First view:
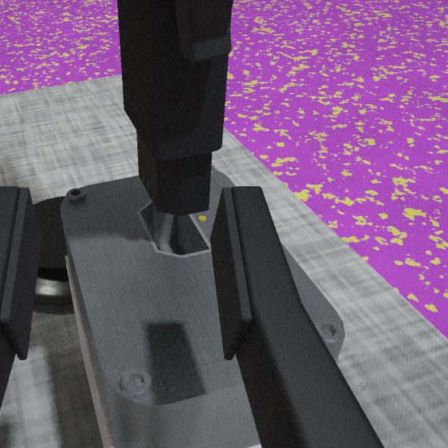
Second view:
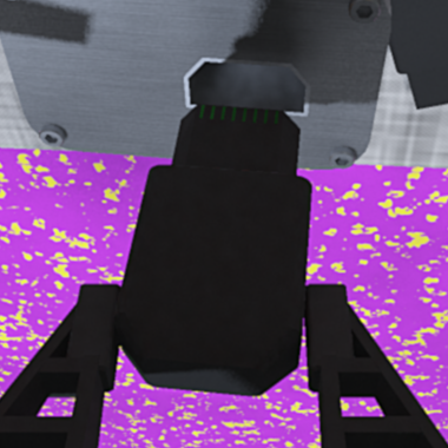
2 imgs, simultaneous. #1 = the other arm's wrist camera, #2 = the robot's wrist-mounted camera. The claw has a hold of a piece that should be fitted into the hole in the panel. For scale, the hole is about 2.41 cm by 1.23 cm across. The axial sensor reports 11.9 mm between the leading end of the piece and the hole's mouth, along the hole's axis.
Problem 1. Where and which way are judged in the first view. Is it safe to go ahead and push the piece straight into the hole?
Yes. It's lined up and straight, so push it straight in.

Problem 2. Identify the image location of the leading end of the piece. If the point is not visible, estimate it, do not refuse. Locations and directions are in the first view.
(169, 189)

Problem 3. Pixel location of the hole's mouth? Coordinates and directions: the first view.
(170, 225)

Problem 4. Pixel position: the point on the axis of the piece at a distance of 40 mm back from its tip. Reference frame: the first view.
(169, 25)

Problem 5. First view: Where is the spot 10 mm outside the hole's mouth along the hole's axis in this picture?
(170, 194)

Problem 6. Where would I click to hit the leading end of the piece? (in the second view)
(240, 127)

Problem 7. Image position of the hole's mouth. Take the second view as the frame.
(246, 87)

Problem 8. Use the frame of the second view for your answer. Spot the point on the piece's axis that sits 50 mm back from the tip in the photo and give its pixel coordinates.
(206, 358)

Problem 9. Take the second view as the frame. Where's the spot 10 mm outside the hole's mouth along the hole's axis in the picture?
(241, 121)

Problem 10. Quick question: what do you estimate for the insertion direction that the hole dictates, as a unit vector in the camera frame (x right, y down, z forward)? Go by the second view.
[0.10, -0.79, 0.61]

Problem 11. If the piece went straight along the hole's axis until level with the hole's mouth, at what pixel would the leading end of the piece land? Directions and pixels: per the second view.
(246, 85)

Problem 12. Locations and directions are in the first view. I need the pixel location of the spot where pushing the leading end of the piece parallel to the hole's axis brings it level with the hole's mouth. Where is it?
(169, 226)
